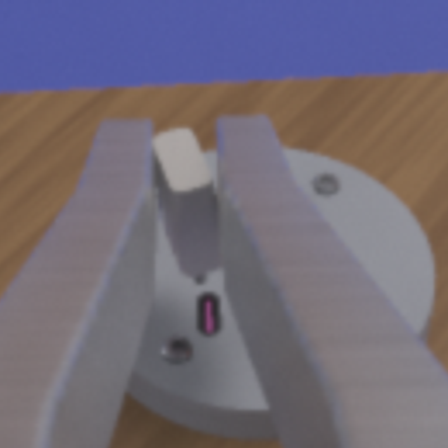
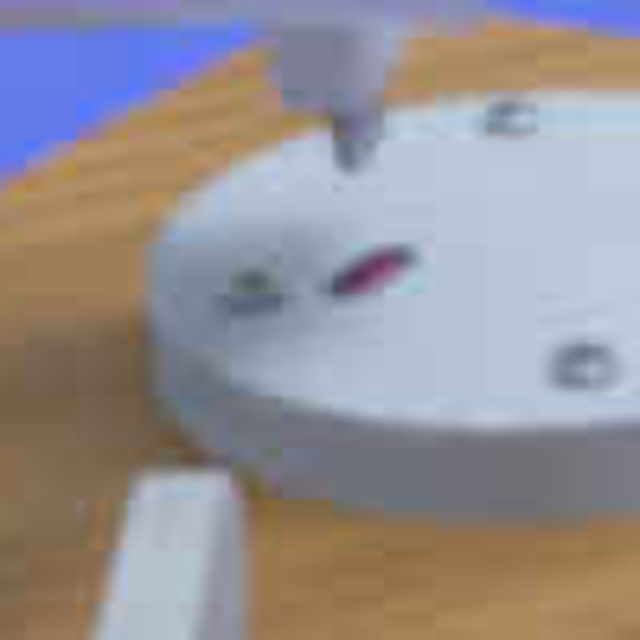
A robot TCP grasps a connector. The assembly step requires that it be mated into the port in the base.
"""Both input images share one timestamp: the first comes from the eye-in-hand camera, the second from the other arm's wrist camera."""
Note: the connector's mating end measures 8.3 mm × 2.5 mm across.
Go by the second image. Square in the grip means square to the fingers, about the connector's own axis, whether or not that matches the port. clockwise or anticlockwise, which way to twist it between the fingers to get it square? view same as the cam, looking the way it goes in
clockwise

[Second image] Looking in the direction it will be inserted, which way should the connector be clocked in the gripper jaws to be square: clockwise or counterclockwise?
Clockwise

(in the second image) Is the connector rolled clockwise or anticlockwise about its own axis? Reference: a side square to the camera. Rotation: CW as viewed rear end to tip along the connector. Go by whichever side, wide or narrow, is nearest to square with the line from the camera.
Clockwise

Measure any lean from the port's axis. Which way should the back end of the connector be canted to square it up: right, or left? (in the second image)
It should be canted right.

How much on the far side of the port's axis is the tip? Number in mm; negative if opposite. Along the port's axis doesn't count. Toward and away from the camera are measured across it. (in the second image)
3

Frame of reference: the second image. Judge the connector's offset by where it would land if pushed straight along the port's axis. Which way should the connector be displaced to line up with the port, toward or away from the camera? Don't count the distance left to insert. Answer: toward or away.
toward

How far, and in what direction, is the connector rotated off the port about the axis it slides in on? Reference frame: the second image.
16 degrees counterclockwise

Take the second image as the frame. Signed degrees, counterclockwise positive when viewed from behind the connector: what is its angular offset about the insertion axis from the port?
+16
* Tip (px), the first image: (195, 267)
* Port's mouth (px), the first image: (208, 313)
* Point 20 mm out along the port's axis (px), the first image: (204, 234)
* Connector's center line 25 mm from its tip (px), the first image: (183, 173)
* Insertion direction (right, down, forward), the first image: [0.06, 0.78, 0.63]
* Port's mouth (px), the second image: (371, 271)
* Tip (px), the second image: (363, 150)
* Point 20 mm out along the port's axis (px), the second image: (352, 39)
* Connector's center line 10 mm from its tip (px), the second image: (341, 38)
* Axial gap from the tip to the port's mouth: 9 mm
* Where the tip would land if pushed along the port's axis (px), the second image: (371, 253)
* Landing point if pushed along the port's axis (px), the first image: (197, 301)
